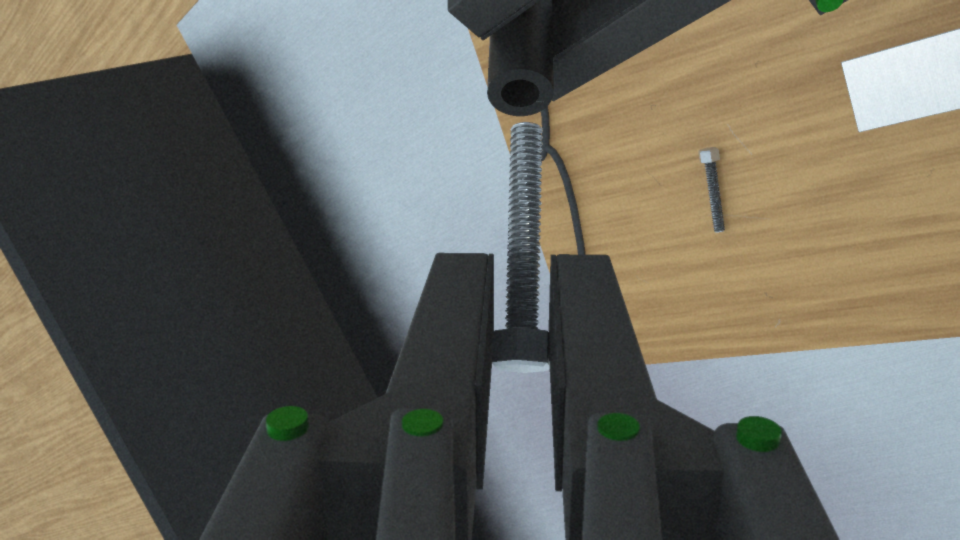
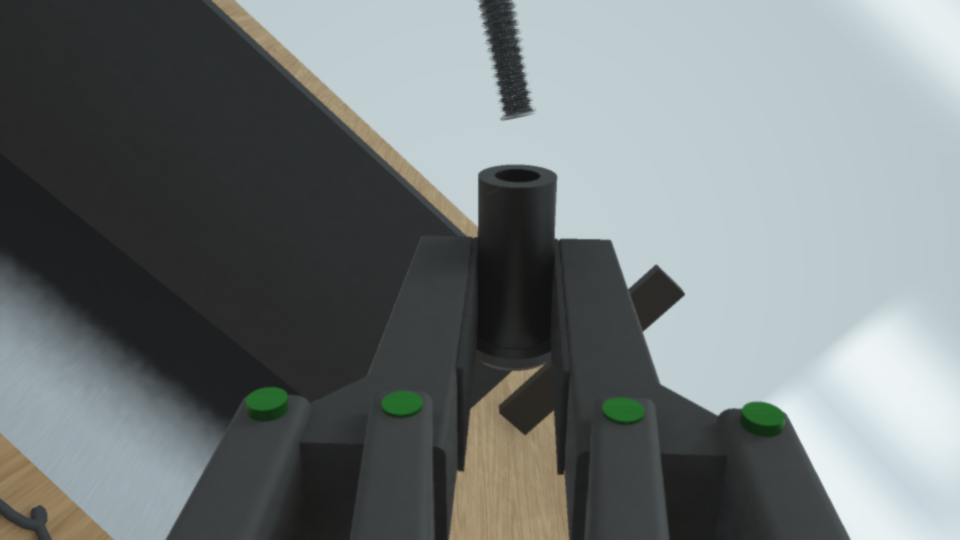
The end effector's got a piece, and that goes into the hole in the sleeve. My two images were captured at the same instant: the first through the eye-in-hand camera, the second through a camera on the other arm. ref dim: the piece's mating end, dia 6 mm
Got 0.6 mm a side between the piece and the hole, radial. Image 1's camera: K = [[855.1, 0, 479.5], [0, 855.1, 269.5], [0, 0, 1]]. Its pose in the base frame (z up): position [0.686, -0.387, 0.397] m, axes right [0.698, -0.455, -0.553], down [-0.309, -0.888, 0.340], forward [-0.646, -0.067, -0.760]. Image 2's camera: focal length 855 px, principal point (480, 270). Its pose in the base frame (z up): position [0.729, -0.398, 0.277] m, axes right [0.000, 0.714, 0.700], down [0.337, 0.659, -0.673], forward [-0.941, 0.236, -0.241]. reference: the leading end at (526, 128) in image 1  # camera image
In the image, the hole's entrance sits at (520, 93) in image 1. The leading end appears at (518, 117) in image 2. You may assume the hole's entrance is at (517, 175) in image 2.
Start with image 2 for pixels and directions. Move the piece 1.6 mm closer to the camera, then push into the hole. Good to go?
Not yet. That move goes the wrong way. Swing the piece's tail end 13° right and 12° closer to the camera, pivoting on its leading end. Move the piece 1.6 mm farther from the camera. Then push it straight in.
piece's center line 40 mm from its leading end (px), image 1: (521, 345)
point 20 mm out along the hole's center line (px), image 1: (518, 176)
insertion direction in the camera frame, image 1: [0.04, -0.84, 0.54]
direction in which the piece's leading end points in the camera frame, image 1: [0.04, -0.96, 0.26]
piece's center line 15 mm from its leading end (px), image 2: (499, 16)
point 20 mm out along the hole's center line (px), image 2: (520, 46)
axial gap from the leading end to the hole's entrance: 9.7 mm
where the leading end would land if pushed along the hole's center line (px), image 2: (517, 178)
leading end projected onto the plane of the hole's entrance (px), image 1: (527, 89)

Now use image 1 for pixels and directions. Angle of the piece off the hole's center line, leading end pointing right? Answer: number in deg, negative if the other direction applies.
+1

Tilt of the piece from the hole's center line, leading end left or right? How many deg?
right, 1°

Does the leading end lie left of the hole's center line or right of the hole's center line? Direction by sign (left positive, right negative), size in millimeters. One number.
-1.3

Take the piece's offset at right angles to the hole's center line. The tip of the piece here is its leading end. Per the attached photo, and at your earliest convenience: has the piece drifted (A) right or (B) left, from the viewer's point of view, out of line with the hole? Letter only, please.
A
